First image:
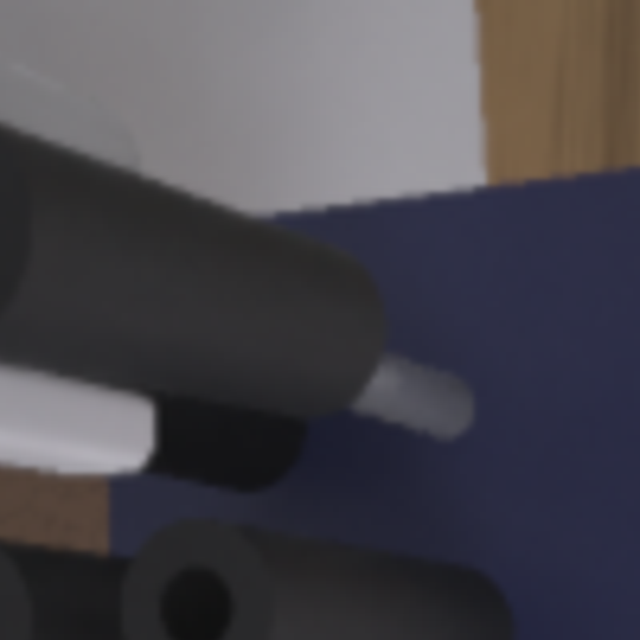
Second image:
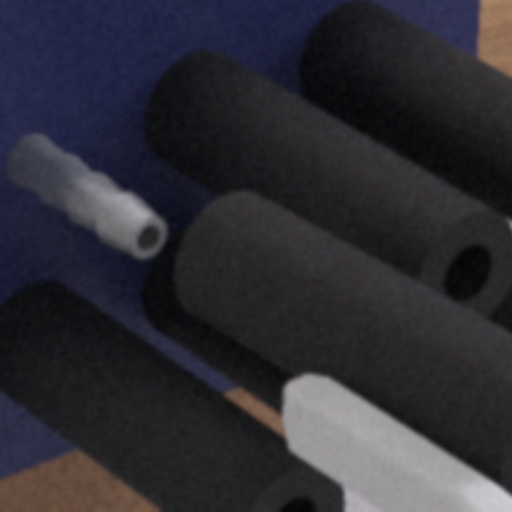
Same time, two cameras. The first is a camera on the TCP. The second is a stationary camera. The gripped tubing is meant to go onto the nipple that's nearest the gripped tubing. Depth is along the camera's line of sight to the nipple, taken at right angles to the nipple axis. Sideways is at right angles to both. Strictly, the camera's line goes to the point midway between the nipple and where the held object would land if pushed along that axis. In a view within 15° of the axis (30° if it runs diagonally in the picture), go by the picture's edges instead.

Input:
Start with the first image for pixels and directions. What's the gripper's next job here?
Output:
Swing the gripped tubing's back end 2.6° up in the image, pivoting on its leading end. Shift the gripped tubing 1.6 mm down in the image and 2.8 mm farther from the camera. Then push it straight on.
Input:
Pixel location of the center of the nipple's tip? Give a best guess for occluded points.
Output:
(341, 370)
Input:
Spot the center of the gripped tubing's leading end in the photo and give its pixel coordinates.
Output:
(311, 331)
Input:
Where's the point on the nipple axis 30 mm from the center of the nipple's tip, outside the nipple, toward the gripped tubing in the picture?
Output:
(51, 268)
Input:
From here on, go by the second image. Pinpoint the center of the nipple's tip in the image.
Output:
(148, 237)
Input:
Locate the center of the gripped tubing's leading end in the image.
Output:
(223, 253)
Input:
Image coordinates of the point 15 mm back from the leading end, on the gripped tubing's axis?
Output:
(363, 333)
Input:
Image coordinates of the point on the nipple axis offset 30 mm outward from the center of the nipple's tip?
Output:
(409, 409)
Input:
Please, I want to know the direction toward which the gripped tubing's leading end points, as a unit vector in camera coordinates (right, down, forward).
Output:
[-0.58, -0.30, 0.75]
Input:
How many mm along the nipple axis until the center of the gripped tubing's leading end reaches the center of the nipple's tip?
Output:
9.6 mm
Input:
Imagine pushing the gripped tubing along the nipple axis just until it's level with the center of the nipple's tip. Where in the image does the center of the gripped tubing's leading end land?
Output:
(144, 202)
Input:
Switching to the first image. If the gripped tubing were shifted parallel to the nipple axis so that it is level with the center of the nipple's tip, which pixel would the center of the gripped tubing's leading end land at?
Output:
(386, 359)
